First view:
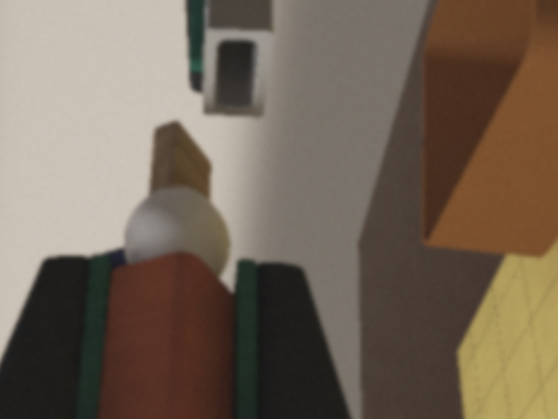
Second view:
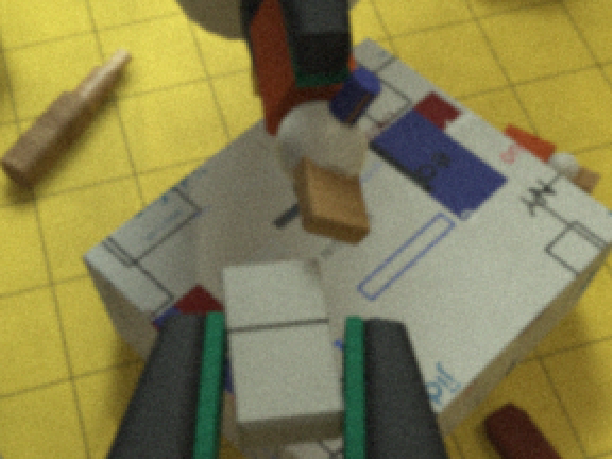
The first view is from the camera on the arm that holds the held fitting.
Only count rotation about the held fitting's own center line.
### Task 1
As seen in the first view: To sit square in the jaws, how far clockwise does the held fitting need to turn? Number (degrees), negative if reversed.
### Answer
30
